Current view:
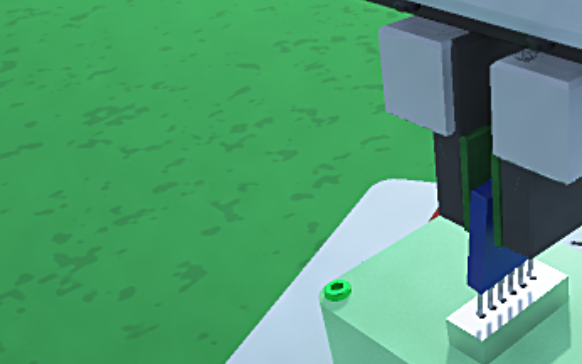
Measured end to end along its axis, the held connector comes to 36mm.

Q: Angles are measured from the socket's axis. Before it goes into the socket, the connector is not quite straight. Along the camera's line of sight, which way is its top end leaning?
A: Toward the camera

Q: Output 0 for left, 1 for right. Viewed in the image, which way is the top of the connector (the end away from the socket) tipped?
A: 1

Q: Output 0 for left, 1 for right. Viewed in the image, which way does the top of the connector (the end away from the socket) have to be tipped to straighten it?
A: 0

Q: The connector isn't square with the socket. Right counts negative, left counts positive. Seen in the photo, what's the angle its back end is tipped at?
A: -7°

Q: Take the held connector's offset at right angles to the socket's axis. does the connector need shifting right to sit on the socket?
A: yes

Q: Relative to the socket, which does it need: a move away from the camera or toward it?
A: away
